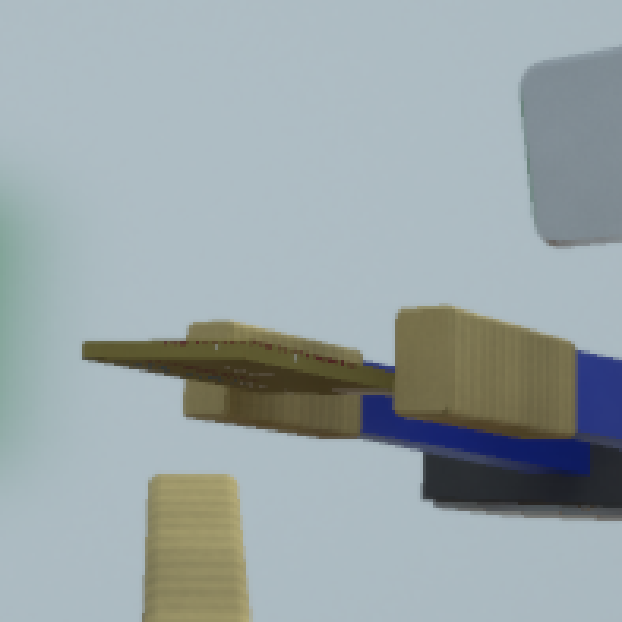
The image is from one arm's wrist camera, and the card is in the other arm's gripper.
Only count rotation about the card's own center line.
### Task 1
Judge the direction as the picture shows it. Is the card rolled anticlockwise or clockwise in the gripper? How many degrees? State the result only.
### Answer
Clockwise, 2°

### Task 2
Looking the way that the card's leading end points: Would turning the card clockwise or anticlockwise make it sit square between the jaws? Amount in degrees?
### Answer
Clockwise, 2°
